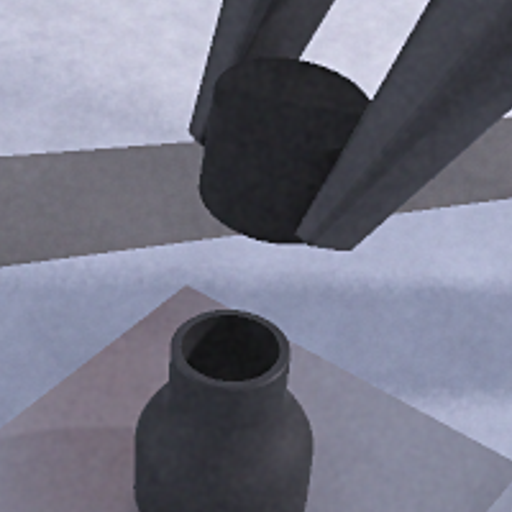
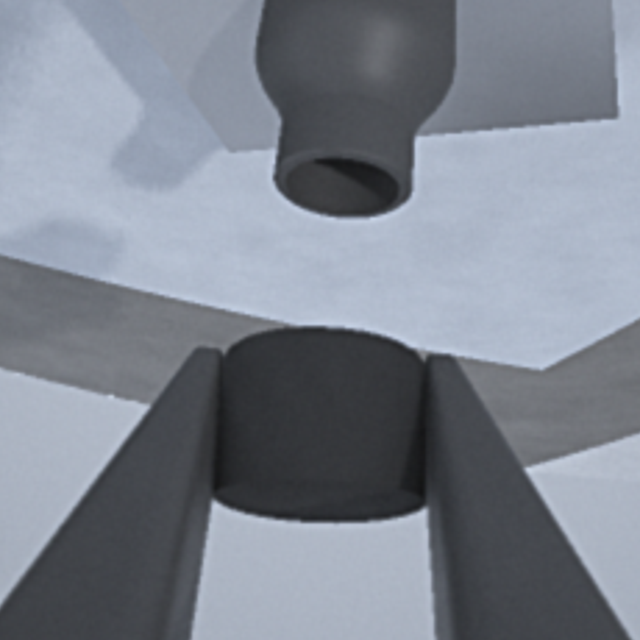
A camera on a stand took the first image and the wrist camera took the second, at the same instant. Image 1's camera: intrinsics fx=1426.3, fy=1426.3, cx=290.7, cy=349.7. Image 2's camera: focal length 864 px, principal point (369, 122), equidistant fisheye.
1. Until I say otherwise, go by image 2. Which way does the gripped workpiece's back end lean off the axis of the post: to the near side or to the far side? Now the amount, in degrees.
3.9 deg to the near side

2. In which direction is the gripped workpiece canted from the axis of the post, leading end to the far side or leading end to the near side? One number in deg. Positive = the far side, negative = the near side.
3.9

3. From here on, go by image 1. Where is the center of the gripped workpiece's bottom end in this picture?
(275, 196)

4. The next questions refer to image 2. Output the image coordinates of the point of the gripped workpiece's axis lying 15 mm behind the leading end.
(321, 449)

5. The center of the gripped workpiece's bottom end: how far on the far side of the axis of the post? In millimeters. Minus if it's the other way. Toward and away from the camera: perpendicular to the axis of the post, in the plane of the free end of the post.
-9.5

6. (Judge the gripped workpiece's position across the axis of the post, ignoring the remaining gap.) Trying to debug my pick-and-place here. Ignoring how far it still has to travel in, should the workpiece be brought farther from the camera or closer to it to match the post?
Farther

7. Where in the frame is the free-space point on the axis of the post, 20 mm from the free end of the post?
(333, 279)

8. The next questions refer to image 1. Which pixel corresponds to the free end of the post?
(230, 347)

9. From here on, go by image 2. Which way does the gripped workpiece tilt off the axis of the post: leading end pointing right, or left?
Left

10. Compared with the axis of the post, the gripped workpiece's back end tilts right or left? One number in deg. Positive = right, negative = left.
3.2

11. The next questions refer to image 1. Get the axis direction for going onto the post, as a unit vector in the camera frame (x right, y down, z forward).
[-0.08, 0.74, 0.67]

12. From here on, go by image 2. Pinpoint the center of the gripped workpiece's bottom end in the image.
(323, 365)

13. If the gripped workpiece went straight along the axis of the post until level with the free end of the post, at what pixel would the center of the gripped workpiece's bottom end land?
(343, 163)

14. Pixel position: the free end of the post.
(342, 187)

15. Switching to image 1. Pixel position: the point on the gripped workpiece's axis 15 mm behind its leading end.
(287, 139)

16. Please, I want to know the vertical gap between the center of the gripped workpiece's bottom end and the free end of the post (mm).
39.9

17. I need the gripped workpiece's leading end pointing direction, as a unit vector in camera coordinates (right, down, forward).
[-0.17, 0.72, 0.67]

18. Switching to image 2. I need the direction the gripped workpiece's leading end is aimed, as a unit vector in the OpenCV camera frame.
[0.01, -0.80, 0.61]

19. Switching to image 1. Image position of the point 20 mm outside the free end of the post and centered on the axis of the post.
(235, 281)

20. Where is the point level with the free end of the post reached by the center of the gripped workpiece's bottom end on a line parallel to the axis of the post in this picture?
(263, 333)

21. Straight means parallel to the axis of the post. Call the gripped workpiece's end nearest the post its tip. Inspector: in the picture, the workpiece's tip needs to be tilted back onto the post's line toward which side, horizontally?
Right

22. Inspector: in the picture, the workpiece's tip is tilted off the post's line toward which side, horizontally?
Left
